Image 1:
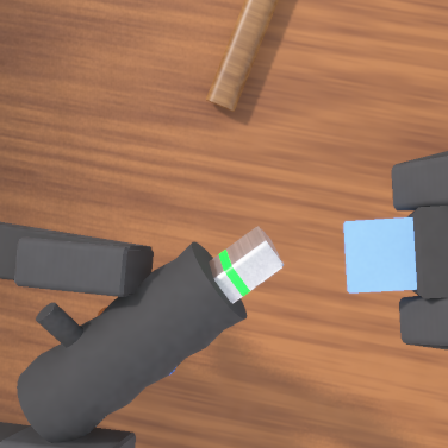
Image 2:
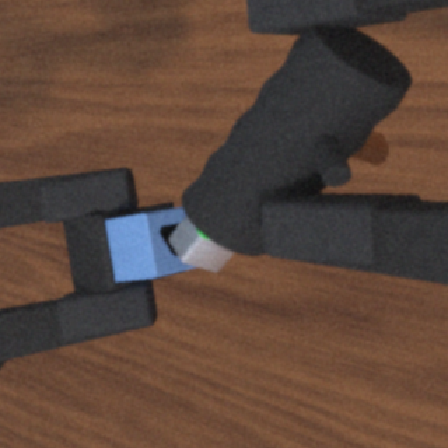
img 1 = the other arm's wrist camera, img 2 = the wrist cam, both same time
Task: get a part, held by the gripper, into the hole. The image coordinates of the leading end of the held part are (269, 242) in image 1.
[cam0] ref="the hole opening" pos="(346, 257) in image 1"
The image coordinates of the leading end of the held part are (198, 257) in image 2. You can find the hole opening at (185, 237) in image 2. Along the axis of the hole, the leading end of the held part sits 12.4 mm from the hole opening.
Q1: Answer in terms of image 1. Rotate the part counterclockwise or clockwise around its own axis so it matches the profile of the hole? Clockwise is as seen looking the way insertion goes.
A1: Counterclockwise
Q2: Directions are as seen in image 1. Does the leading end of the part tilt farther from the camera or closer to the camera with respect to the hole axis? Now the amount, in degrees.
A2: Farther, 1°
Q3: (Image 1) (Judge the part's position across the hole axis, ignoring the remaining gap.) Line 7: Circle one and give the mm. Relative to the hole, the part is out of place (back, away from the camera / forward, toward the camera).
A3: Forward, toward the camera, 10.3 mm
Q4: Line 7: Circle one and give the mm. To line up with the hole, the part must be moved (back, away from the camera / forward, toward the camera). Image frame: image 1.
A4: Back, away from the camera, 10.3 mm
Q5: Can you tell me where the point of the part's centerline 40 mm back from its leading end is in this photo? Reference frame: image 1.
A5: (81, 380)
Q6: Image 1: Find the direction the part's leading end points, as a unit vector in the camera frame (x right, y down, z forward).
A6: [0.81, -0.59, -0.06]
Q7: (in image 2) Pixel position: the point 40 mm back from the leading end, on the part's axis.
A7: (332, 90)
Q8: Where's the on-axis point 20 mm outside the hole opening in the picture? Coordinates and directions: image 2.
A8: (265, 226)
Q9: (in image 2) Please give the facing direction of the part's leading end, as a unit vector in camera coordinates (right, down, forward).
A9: [-0.46, 0.71, 0.53]
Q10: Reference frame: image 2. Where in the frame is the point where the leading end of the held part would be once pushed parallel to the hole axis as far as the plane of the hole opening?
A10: (149, 263)
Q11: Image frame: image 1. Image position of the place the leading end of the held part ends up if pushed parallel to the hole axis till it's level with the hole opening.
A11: (344, 238)
